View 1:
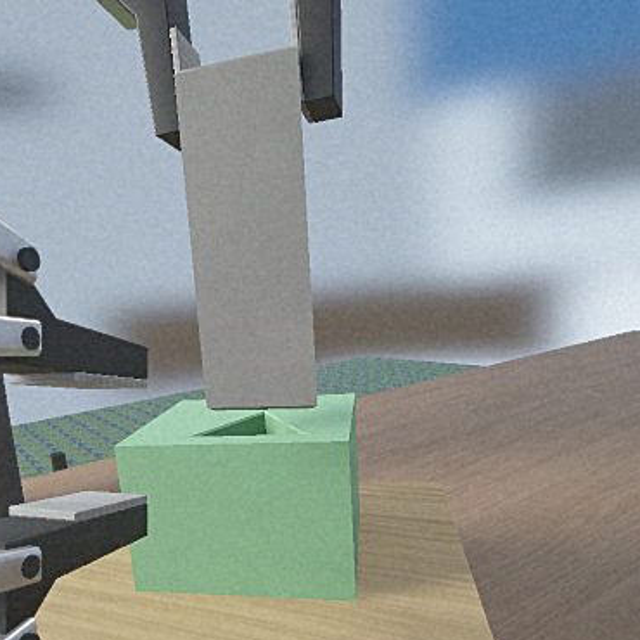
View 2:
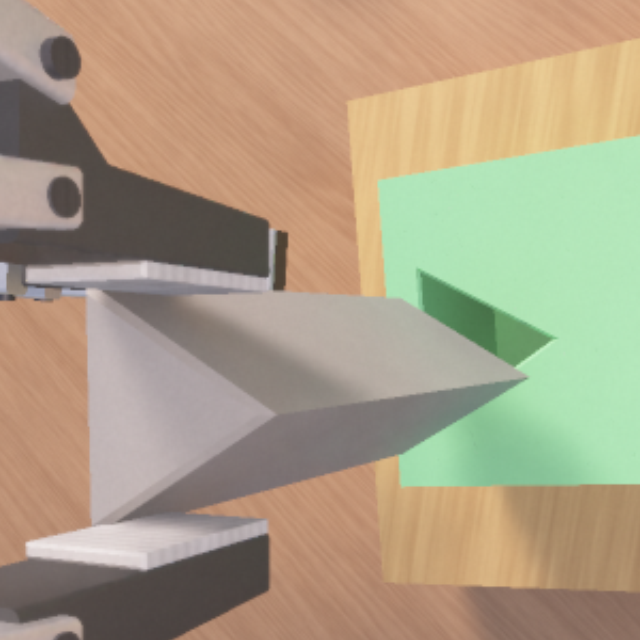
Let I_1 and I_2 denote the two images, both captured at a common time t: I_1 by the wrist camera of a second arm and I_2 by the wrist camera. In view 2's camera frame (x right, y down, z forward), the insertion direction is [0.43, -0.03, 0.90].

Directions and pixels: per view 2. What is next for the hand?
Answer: Turn the held triangular piece 4.0° counterclockwise, as seen from its tail end. Move the held triangular piece 7 mm up in the image and 2 mm closer to the camera. Then push it straight in.
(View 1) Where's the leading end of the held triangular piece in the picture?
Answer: (268, 403)
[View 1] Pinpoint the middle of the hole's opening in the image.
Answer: (253, 426)
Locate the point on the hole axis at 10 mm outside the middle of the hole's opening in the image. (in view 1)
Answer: (250, 399)
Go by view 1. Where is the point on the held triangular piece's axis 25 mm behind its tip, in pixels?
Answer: (263, 332)
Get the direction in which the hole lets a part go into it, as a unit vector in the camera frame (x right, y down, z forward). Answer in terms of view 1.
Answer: [0.09, 0.97, 0.23]
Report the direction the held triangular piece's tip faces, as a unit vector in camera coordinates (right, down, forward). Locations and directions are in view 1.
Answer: [0.08, 0.97, 0.21]
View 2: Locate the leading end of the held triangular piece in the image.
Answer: (445, 376)
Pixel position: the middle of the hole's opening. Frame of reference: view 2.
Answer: (465, 346)
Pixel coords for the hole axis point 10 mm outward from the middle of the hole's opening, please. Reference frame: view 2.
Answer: (448, 347)
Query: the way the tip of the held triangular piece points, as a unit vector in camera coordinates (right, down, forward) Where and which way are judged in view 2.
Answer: [0.42, -0.03, 0.91]
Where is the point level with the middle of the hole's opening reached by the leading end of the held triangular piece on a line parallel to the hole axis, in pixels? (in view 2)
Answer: (459, 374)
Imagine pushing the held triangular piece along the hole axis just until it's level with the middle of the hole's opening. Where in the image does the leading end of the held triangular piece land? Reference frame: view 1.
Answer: (270, 427)
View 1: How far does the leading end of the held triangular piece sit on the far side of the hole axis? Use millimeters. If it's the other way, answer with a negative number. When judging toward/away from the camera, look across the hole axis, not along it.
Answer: -4
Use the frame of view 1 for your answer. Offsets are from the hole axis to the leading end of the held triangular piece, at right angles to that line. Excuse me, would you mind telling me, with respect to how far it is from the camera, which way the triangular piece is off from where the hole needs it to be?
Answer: Too near the camera
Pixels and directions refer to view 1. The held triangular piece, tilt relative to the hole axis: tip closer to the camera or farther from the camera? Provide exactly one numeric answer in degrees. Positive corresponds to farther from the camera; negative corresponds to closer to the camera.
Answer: -1.2
